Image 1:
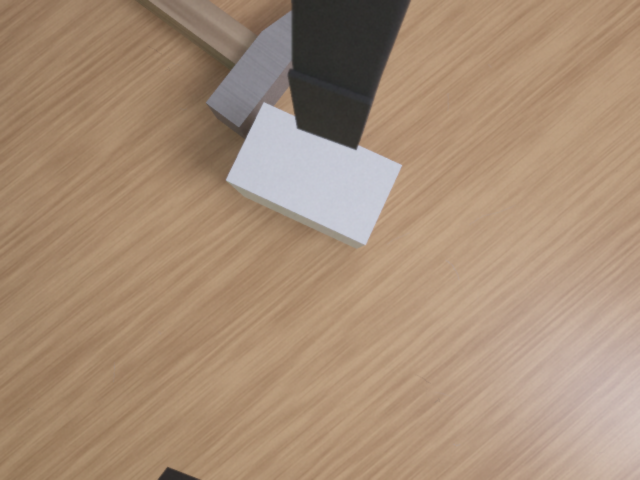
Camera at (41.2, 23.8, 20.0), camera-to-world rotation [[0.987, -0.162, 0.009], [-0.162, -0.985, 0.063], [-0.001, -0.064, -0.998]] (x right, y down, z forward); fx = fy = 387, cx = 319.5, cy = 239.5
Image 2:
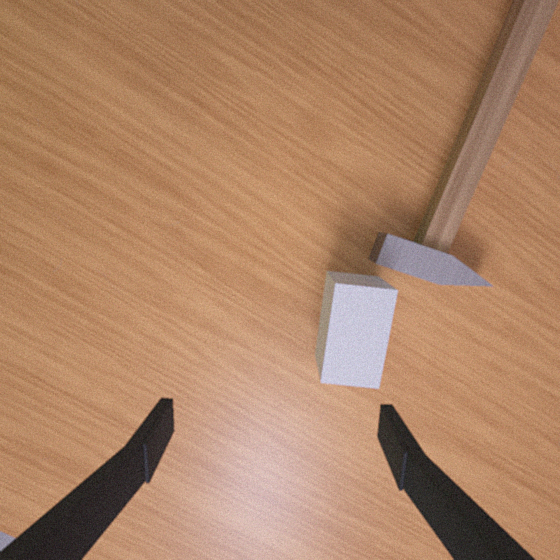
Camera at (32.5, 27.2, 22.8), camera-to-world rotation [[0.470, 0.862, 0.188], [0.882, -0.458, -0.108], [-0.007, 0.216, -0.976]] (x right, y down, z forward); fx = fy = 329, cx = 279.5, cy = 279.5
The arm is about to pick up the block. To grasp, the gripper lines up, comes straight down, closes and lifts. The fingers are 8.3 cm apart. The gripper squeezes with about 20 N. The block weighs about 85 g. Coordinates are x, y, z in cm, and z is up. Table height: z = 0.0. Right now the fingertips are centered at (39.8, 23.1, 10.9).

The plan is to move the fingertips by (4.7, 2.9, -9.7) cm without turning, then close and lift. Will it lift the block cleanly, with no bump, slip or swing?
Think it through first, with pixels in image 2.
Open fingertips: (287, 366) and (404, 369)
Their height above the table: 1.3 cm
Way in: clear.
The fingers overlap it by 2.7 cm from their tips.
Width at the pads: 3.6 cm
Once gripped, the pads press on it head-on.
Weight: about 85 g
Center of mass: (351, 326), 3.1 cm horizontally from the middle of where it's gripped
The pads can hold that.
Answer: Yes.

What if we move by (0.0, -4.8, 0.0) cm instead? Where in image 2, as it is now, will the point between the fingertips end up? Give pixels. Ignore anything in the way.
(176, 464)

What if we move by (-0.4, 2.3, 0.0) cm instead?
(323, 386)

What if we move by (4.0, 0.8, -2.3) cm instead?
(329, 445)

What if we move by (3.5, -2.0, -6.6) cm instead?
(275, 408)

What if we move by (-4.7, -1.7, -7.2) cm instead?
(216, 291)

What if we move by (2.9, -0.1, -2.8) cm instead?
(303, 428)
